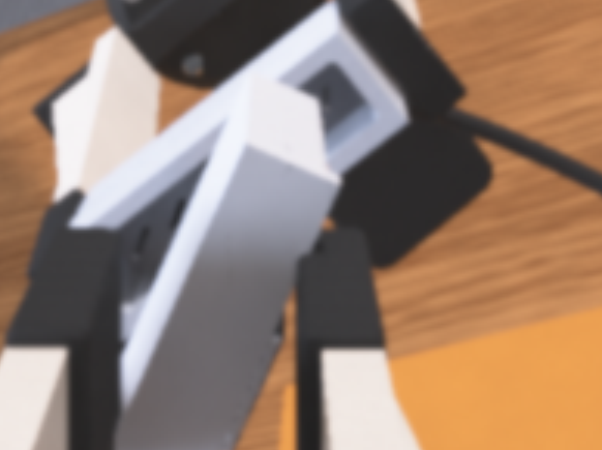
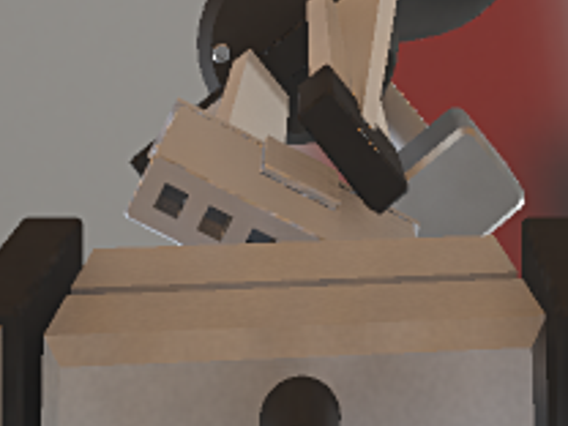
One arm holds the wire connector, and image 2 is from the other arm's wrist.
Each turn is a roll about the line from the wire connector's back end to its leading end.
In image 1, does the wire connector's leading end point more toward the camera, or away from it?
away

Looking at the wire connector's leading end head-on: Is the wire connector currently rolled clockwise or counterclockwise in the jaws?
counterclockwise

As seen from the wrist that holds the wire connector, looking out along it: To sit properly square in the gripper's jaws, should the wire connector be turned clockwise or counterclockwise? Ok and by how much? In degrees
counterclockwise, 24°

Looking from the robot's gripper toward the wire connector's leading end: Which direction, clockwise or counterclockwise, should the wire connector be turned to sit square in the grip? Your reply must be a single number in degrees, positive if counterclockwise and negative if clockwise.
24
